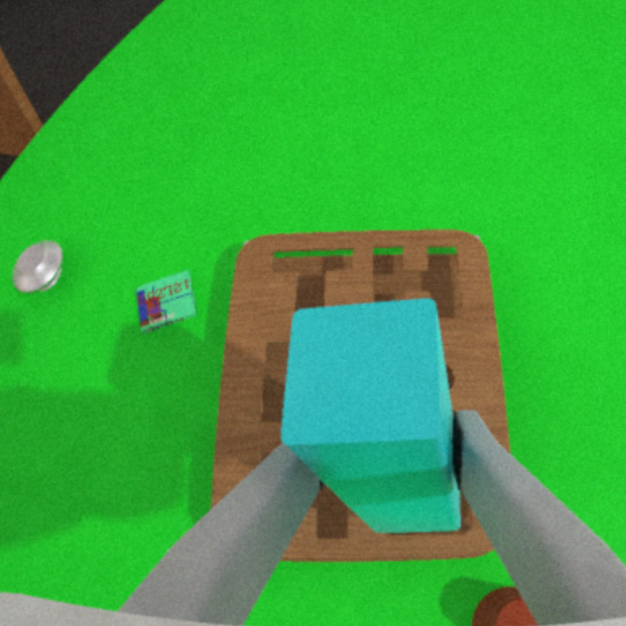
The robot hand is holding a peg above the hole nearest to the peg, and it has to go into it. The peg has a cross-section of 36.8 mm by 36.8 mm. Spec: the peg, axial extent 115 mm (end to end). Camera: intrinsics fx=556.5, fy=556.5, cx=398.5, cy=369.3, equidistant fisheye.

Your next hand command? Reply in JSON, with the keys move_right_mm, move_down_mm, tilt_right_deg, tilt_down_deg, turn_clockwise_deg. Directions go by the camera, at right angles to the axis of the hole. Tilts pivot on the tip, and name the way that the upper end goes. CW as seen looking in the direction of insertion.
{"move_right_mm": 6.2, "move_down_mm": -3.4, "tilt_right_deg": 9, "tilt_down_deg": 3, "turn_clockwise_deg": -1}
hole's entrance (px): [426, 492]
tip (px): [415, 489]
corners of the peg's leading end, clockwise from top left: [373, 450], [457, 446], [460, 530], [372, 533]
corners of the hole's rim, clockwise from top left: [383, 453], [466, 450], [471, 532], [385, 535]
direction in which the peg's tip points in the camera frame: [0.14, 0.45, 0.88]
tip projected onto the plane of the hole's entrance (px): [413, 499]
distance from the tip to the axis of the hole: 7 mm
